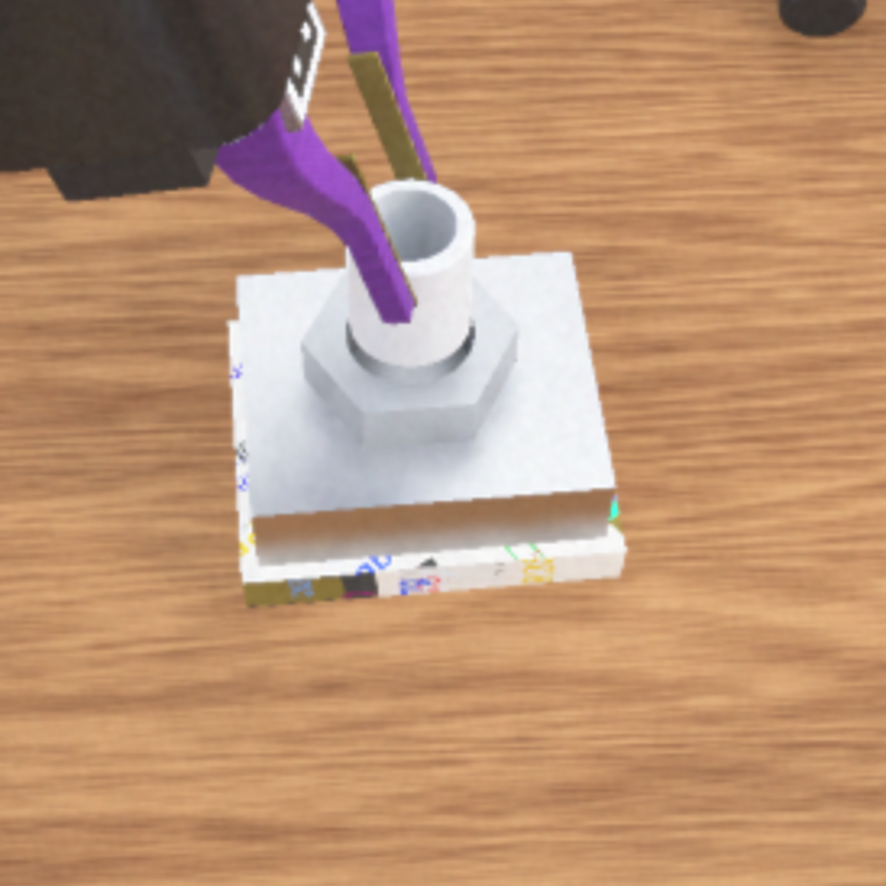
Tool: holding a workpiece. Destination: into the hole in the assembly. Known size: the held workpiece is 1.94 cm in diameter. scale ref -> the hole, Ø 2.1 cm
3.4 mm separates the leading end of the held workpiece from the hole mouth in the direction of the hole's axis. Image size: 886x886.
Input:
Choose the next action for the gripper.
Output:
It's lined up and straight, so guide it straight in.
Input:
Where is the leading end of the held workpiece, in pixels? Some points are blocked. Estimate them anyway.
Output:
(410, 318)
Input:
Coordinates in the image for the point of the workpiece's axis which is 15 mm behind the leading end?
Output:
(409, 255)
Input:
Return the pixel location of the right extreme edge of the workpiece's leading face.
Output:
(470, 318)
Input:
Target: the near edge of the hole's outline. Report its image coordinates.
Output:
(410, 384)
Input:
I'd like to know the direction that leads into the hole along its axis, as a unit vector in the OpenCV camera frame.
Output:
[0.00, 0.52, 0.85]
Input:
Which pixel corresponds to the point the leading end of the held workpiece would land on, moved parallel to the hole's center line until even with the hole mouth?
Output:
(410, 332)
